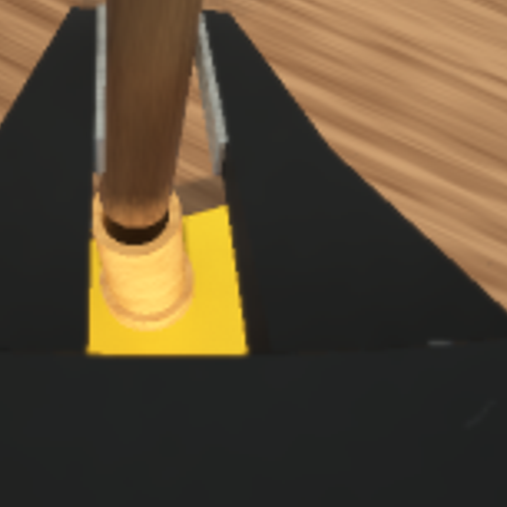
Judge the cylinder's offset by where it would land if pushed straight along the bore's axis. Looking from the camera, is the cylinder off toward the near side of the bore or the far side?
Near side
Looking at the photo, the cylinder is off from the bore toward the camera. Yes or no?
Yes
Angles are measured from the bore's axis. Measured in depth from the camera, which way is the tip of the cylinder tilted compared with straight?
Toward the camera
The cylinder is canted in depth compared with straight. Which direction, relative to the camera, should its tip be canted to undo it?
Away from the camera
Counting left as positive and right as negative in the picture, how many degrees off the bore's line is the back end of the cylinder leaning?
-8°
